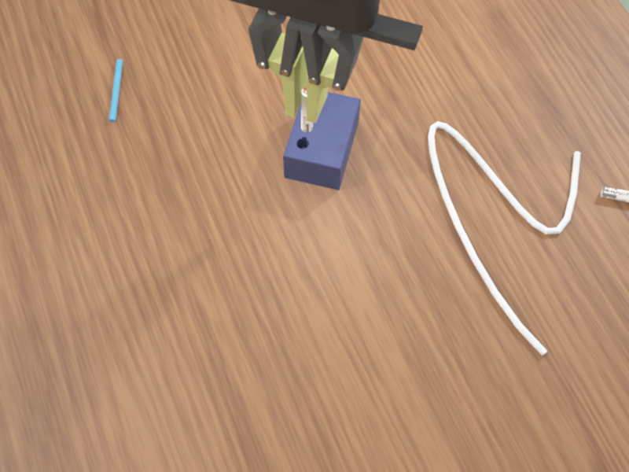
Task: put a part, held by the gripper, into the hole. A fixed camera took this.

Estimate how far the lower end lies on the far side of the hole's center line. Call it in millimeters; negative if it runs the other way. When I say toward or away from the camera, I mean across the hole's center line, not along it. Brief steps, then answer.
Lower end at (306, 127), hole at (302, 143)
Gap along the axis ≈ 37.9 mm
Pushed straight in, it lands at (307, 157)
Its miss has a component of 13.9 px to the near side
Scale that way ≈ 1.17 px/mm
Offset = 13.9 / 1.17 = 11.9 mm
Answer: -11.9

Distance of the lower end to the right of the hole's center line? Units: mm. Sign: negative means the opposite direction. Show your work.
Lower end at (306, 127), hole at (302, 143)
Gap along the axis ≈ 37.9 mm
Pushed straight in, it lands at (307, 157)
Its miss has a component of 4.3 px right
Scale that way ≈ 1.39 px/mm
Offset = 4.3 / 1.39 = 3.1 mm
Answer: 3.1

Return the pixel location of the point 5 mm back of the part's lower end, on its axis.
(307, 123)

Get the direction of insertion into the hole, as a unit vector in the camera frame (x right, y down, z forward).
[-0.01, 0.45, 0.89]

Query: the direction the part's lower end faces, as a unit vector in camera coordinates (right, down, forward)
[-0.02, 0.45, 0.89]

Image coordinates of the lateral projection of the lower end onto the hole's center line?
(302, 113)

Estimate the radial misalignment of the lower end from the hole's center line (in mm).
12.2
